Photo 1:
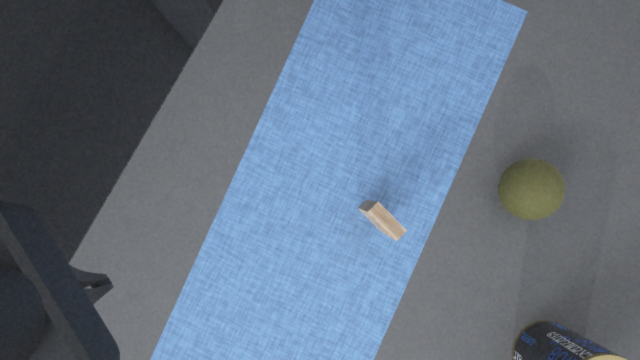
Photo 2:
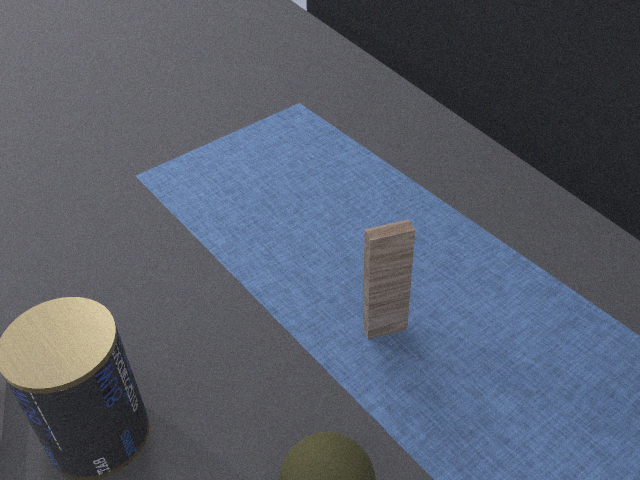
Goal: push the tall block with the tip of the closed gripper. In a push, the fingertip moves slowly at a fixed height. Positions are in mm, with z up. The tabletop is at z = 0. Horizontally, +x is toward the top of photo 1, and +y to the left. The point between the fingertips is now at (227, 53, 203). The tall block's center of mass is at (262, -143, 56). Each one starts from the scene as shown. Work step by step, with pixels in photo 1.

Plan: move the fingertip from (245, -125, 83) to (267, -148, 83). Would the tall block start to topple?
Center of mass: (379, 217)
Path: (363, 238) to (388, 214)
The push is 83 mm up, and the edge of the base is 6 mm past the center of mass.
Tipping takes table friction over about 0.1, and most tables have more.
Answer: Yes.

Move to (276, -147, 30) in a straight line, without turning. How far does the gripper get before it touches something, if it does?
Path of the gripper's tip: (106, 283) to (379, 202)
Height above the table: 203 mm to 30 mm
After 220 mm, a finger hits the tall block at (368, 211).
Answer: About 220 mm

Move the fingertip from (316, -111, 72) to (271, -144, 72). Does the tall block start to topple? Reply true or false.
Center of mass: (379, 217)
Path: (347, 160) to (383, 209)
The push is 72 mm up, and the edge of the base is 18 mm past the center of mass.
Tipping takes table friction over about 0.2, and most tables have more.
Answer: true

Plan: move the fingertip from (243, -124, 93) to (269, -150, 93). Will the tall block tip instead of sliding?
Center of mass: (379, 217)
Path: (362, 241) to (392, 211)
The push is 93 mm up, and the edge of the base is 6 mm past the center of mass.
Tipping takes table friction over about 0.1, and most tables have more.
Answer: Yes
